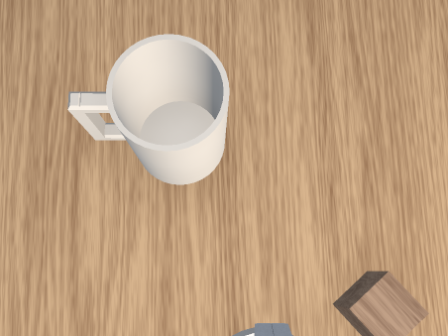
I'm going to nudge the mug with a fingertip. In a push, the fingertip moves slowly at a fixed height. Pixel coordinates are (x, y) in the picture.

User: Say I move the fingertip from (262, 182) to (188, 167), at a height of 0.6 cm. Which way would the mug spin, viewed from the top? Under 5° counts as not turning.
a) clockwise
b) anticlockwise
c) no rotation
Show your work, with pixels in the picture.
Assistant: In the picture, it goes mostly left.
The center of mass is at (167, 123). Projected to the push's height, it's at (172, 139).
The push's line passes below the center of mass.
Pushing left, below the center of mass, turns it clockwise.
Answer: a
